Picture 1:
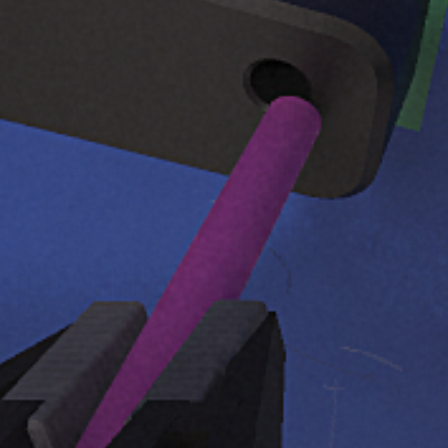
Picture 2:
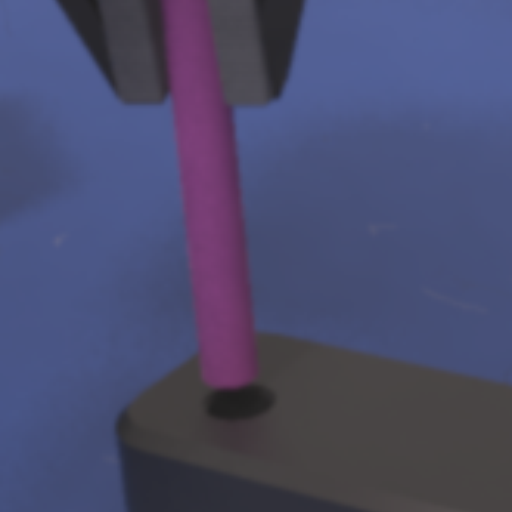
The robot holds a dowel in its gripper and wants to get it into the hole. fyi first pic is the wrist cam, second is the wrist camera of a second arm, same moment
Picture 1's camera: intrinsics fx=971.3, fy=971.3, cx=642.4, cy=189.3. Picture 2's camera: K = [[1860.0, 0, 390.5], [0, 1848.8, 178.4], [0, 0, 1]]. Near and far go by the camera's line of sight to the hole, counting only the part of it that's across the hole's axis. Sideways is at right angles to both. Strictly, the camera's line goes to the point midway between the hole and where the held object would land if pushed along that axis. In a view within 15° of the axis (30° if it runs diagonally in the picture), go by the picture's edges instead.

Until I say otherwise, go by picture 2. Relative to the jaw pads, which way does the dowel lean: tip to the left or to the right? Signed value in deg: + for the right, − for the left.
0.0
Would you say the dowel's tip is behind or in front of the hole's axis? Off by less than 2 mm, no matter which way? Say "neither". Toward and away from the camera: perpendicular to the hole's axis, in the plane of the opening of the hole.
behind
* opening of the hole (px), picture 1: (278, 88)
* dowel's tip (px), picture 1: (294, 118)
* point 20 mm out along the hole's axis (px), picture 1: (216, 197)
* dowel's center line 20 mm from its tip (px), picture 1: (235, 231)
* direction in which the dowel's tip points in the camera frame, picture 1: [0.02, -0.63, 0.77]
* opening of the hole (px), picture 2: (239, 401)
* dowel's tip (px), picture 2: (230, 374)
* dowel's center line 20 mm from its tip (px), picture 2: (213, 206)
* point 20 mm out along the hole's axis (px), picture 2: (221, 233)
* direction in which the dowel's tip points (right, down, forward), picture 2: [0.06, 0.93, 0.37]
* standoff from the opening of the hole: 0.0016 m
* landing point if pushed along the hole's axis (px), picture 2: (232, 387)
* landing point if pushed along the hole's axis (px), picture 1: (299, 110)
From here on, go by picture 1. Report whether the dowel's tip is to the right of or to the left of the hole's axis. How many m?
0.0032 m right
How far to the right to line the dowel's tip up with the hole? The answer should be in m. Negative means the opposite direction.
-0.0032
